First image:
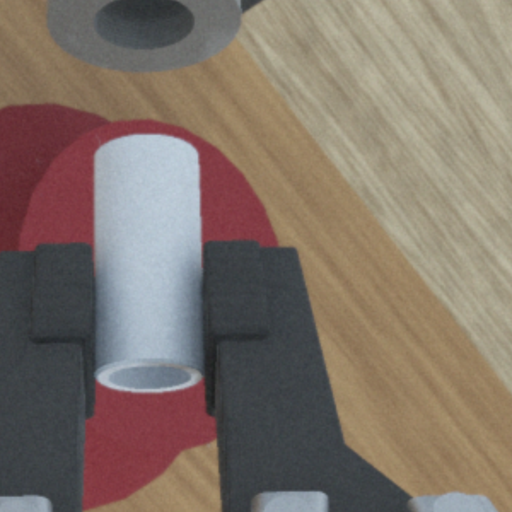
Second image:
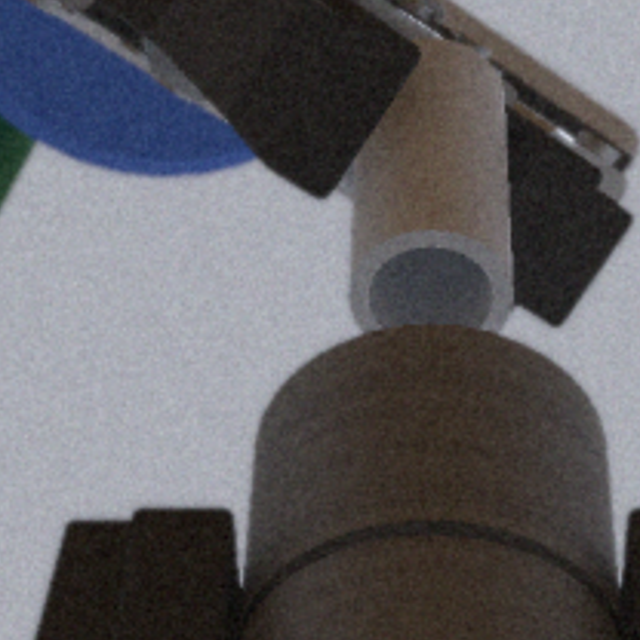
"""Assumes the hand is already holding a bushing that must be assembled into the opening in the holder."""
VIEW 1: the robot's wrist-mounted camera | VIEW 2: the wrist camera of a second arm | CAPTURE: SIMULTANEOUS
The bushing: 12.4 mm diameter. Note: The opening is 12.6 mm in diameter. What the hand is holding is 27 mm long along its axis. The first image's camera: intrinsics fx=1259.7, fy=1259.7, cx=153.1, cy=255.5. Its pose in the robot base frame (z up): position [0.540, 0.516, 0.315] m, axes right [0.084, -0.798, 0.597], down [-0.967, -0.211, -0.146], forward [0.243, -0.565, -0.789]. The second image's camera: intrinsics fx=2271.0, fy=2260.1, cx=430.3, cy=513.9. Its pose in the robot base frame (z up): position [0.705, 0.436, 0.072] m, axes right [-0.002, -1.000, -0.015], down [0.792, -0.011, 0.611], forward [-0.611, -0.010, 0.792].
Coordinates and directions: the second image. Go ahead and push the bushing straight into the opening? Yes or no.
Yes. It's lined up and straight, so slide it straight in.
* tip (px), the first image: [146, 158]
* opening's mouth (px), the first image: [144, 23]
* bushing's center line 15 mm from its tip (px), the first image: [148, 275]
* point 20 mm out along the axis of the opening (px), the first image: [146, 167]
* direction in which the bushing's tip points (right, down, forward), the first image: [-0.02, -0.93, 0.37]
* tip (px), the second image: [430, 297]
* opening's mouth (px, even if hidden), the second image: [430, 462]
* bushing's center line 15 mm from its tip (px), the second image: [430, 183]
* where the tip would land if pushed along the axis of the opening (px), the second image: [430, 462]
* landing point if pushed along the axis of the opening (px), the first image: [144, 23]
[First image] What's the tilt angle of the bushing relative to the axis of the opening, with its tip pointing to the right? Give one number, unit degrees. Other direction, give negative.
0.0
